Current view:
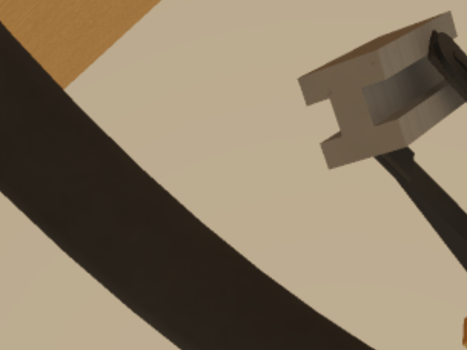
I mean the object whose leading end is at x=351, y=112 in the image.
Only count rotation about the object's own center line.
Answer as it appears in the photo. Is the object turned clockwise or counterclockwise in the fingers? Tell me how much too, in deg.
clockwise, 18 degrees
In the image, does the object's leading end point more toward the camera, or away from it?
toward
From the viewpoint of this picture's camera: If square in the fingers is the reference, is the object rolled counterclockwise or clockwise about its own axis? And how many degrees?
clockwise, 18 degrees
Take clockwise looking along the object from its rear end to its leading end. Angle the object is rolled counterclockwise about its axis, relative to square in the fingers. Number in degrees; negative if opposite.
+18
